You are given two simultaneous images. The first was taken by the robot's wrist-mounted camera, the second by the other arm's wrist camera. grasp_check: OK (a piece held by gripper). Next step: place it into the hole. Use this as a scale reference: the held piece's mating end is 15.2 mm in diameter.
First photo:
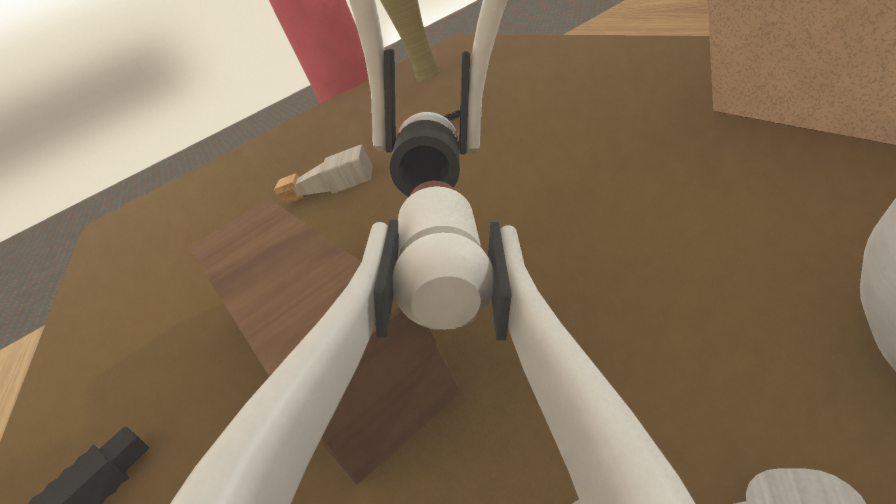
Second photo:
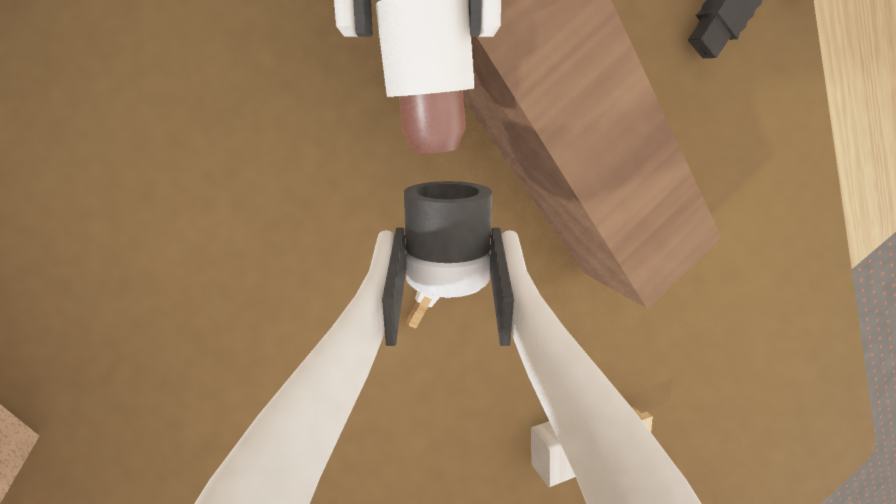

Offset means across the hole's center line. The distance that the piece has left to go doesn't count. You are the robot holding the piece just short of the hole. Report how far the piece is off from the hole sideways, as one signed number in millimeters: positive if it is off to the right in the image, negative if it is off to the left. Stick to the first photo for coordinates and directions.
+3.2 mm
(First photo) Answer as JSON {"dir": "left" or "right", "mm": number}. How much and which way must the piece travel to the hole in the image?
{"dir": "left", "mm": 3.2}
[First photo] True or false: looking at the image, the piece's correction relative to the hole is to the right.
False
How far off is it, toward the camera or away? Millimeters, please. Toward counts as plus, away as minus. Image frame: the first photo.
-4.2 mm
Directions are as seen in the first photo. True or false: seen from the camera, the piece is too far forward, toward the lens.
False
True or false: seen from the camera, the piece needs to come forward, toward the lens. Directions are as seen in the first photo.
True
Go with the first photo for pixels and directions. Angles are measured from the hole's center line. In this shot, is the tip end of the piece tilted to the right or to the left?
It's tilted to the left.
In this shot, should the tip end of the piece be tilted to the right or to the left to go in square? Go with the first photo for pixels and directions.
It should be tilted to the right.
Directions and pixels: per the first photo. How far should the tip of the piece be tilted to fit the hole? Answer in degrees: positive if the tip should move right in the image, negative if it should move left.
+5°
